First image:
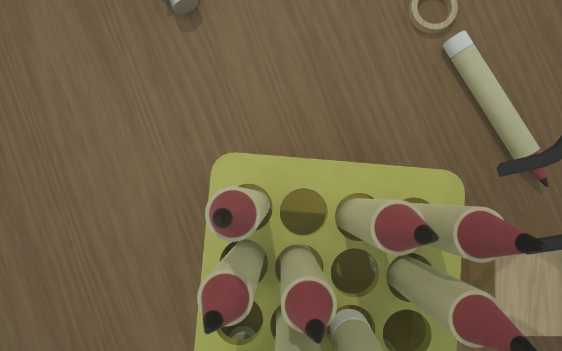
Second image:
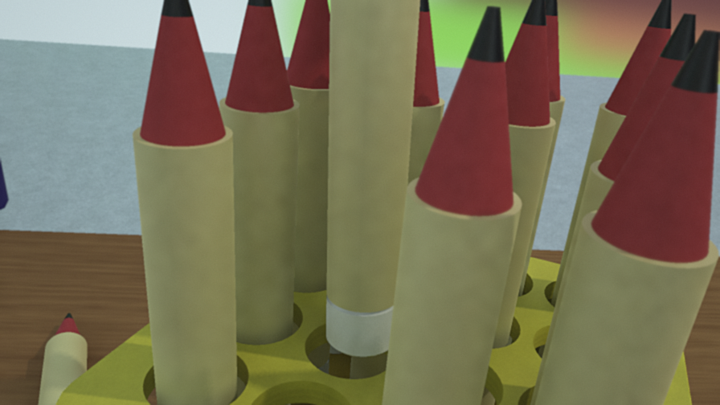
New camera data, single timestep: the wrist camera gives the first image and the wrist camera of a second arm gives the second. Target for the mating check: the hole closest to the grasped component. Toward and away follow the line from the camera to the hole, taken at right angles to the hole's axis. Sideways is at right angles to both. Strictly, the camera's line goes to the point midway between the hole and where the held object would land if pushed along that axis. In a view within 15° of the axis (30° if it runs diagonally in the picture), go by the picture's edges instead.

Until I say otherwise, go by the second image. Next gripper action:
Swing the grasped component's tail end 2° to the right and 2° nearer to the camera, pivoting on its leading end. Shift the grasped component 2.4 mm to the left. Then guide it straight in.

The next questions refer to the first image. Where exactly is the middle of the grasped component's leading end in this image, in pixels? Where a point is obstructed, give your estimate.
(348, 327)

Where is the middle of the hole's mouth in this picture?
(350, 329)

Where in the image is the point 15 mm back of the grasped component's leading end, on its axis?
(354, 341)

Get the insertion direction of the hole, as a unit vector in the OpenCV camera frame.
[0.00, 0.05, 1.00]

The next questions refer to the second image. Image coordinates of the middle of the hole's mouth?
(350, 347)

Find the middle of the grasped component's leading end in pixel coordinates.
(361, 337)

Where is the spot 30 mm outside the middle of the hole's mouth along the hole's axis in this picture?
(359, 241)

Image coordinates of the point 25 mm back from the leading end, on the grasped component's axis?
(365, 247)

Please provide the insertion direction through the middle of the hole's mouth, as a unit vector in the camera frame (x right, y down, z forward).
[-0.07, 0.91, 0.41]

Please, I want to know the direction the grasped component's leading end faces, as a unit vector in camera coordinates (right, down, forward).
[-0.03, 0.93, 0.38]

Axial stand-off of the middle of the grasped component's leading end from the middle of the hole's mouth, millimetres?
2.7 mm

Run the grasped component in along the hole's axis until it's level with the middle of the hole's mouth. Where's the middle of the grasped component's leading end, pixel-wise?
(360, 346)

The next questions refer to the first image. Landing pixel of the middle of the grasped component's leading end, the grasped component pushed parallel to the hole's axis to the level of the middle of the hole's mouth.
(347, 325)

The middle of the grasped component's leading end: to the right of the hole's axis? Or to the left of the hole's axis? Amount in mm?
0.3 mm left
